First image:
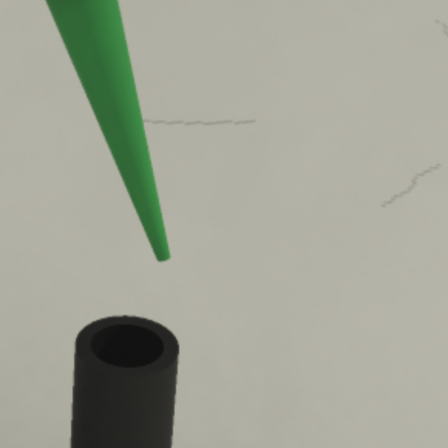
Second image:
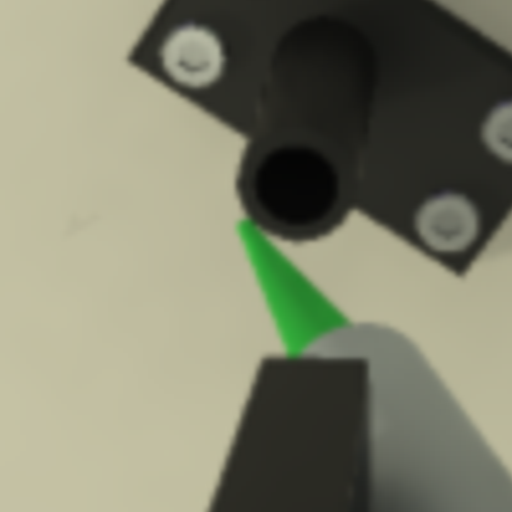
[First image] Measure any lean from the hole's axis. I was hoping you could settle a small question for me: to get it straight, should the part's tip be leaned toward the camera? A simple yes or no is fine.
No
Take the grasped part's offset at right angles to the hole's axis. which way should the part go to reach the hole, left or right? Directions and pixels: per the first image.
left
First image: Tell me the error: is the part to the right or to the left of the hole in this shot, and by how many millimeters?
To the right, 3.2 millimeters
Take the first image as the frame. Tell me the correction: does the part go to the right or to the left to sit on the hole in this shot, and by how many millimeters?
To the left, 3.2 millimeters
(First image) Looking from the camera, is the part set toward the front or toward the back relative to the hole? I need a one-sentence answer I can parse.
It is set toward the front.
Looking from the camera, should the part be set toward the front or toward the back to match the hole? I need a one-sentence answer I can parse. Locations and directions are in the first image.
It should be set toward the back.
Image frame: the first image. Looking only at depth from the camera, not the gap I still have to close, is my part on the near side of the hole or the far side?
It's on the near side.
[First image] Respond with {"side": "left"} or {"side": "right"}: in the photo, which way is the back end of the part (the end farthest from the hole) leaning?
{"side": "left"}
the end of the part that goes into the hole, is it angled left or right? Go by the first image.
right
